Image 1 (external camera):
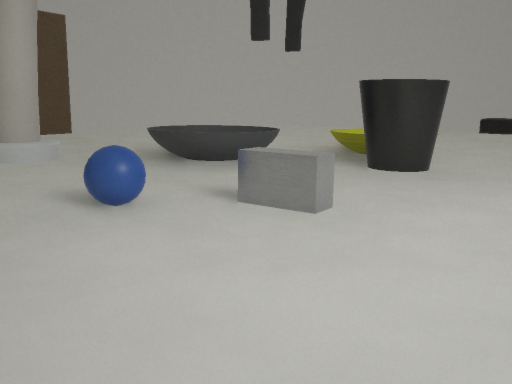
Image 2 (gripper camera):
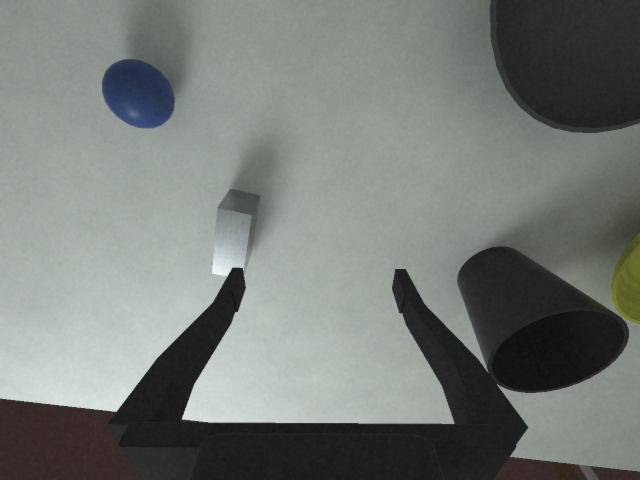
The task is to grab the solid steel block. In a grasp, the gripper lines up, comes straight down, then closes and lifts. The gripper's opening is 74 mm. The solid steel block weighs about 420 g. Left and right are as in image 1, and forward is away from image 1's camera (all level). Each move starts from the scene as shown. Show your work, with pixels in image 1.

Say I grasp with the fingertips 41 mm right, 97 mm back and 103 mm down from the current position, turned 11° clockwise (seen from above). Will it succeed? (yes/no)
Open fingertips: (322, 210) and (367, 191)
Their height above the table: 8 mm
Way in: clear.
Between the pads: nothing. They close 8 mm to the side of it.
Answer: no

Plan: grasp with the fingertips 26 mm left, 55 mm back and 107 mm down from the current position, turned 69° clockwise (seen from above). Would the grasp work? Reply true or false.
Open fingertips: (189, 191) and (293, 192)
Their height above the table: 5 mm
Way in: clear.
The fingers overlap it by 32 mm from their tips.
They meet a corner or a slope.
That's too steep for friction to hold.
Answer: false

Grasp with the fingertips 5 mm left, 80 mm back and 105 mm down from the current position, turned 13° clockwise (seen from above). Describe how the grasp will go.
Open fingertips: (240, 206) and (299, 189)
Their height above the table: 6 mm
Way in: clear.
The fingers overlap it by 30 mm from their tips.
Width at the pads: 24 mm
Once gripped, the pads press on it head-on.
Weight: about 420 g
Center of mass: (284, 178), 3 mm horizontally from the middle of where it's gripped
The pads can hold that.
Answer: It's held firmly, and lifts cleanly.

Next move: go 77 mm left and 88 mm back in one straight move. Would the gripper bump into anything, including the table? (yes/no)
Path of the gripper's tip: (278, 46) to (157, 28)
Height above the table: 111 mm to 111 mm
Nothing is in the way.
Answer: no
